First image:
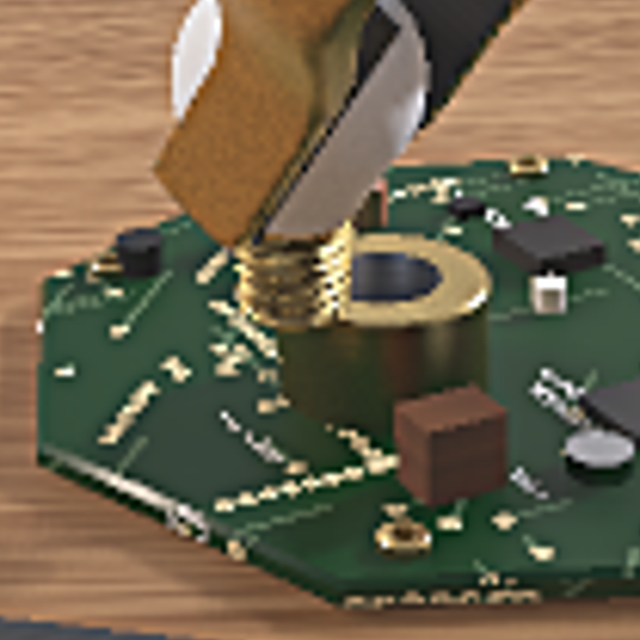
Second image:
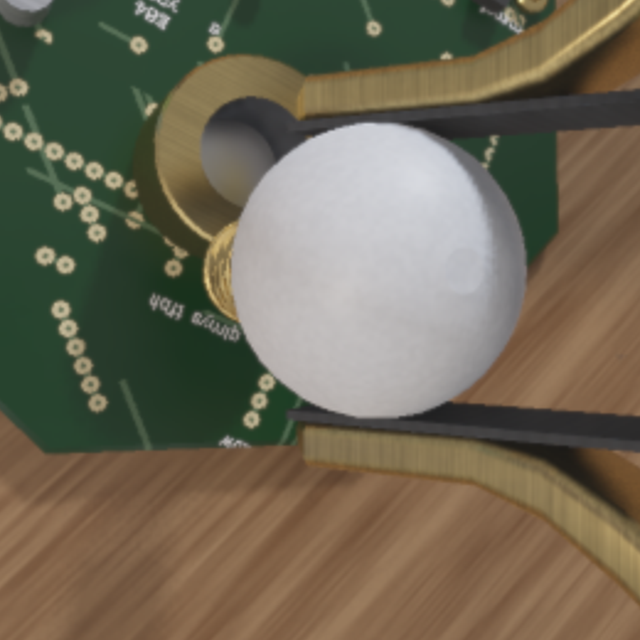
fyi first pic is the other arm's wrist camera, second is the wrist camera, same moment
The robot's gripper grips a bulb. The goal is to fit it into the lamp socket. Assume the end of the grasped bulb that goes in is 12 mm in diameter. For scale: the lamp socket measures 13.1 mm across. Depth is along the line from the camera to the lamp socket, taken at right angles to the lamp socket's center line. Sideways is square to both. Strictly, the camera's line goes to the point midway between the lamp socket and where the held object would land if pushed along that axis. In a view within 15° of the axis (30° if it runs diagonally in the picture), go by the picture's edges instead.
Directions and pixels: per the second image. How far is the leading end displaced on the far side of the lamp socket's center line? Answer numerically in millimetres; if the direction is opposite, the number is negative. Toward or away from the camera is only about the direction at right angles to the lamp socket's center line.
-6.6
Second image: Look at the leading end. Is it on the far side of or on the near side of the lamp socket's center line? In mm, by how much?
near side, 6.6 mm
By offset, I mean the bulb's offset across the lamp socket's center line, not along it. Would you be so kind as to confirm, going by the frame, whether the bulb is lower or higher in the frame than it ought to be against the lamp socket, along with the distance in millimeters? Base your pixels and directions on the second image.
Lower, 12.0 mm
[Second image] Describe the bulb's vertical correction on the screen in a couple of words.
Move it up
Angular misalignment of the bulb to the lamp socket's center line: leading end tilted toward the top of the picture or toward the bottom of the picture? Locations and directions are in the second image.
up
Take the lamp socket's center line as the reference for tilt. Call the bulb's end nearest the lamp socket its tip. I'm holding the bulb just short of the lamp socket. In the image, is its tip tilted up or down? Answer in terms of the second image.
Up
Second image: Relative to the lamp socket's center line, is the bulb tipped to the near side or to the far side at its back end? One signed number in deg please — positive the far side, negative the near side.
4.4
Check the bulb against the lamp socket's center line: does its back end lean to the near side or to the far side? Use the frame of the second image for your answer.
far side
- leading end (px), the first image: [293, 302]
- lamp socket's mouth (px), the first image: [381, 277]
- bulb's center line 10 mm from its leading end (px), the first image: [295, 222]
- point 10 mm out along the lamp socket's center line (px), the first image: [379, 194]
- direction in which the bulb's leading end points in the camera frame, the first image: [0.08, 0.87, 0.49]
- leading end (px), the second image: [252, 270]
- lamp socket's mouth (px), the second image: [256, 152]
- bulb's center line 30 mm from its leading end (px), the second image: [397, 270]
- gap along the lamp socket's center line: 2.0 mm
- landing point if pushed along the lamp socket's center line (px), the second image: [246, 271]
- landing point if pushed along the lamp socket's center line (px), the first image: [294, 319]
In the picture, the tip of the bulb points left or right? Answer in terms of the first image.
left
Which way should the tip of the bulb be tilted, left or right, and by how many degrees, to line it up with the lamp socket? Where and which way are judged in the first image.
Right, 2.8 degrees
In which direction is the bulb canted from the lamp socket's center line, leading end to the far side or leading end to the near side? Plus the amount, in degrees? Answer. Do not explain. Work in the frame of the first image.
far side, 7.0°
